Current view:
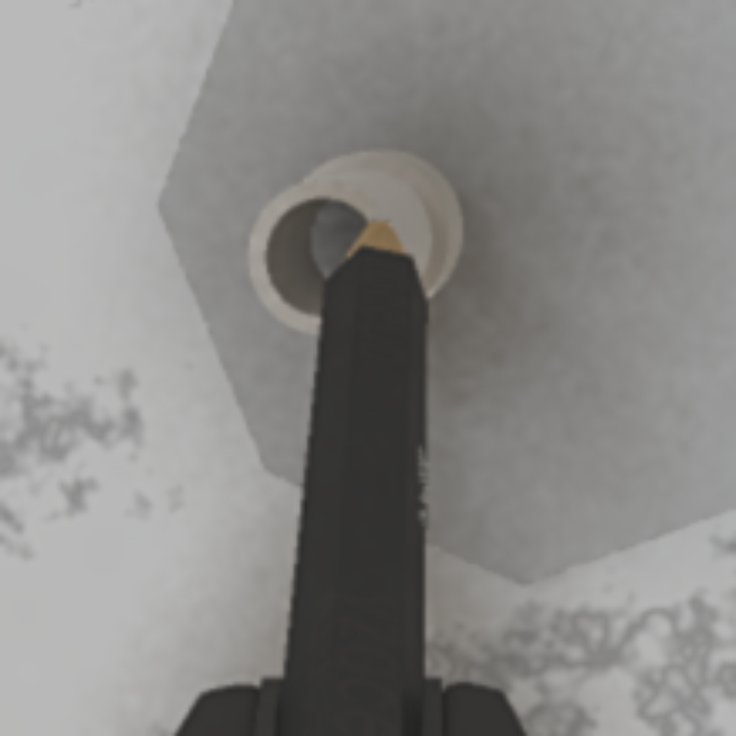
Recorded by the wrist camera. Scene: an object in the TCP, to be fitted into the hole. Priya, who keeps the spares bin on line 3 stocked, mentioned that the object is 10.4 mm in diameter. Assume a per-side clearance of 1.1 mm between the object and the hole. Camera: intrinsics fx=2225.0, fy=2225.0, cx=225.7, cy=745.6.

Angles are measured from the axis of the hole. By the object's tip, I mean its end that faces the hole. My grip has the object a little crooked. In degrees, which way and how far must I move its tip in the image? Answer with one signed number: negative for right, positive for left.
-6°

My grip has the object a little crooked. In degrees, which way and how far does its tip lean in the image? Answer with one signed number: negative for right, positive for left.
6°

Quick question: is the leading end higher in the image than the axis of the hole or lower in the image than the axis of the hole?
Higher

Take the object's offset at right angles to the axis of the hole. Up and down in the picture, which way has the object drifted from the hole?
Up

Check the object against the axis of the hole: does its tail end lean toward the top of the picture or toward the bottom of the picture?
Down

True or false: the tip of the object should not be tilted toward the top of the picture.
True

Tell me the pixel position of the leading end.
(380, 217)

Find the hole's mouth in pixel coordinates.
(322, 257)

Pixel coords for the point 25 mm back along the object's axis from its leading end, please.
(375, 313)

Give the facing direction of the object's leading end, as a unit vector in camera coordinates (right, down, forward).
[0.08, -0.57, 0.82]

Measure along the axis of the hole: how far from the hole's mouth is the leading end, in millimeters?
Hard to tell from nearly end-on: about 0 to 20 mm. A look from the side would help.

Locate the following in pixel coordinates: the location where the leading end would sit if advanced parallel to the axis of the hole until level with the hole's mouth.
(384, 215)
